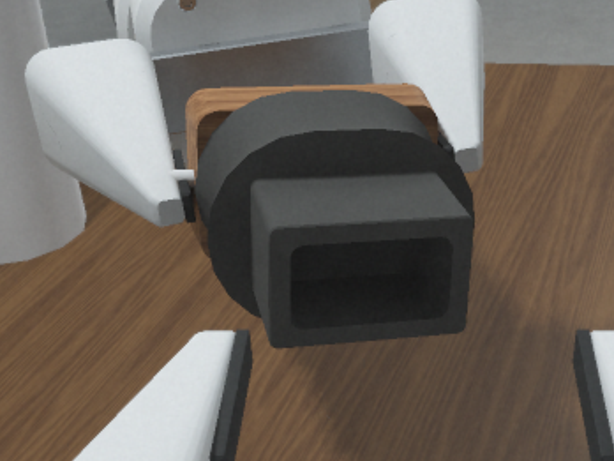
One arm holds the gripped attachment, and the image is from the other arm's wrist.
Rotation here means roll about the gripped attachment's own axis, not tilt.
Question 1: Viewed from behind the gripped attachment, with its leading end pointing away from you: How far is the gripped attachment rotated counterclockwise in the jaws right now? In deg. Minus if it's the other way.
8
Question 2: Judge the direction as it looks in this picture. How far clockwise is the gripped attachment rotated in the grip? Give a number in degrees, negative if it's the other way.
8
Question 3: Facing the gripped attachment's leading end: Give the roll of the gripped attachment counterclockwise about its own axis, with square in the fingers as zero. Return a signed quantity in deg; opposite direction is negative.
-8
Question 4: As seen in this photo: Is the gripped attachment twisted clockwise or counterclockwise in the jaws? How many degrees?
8° clockwise
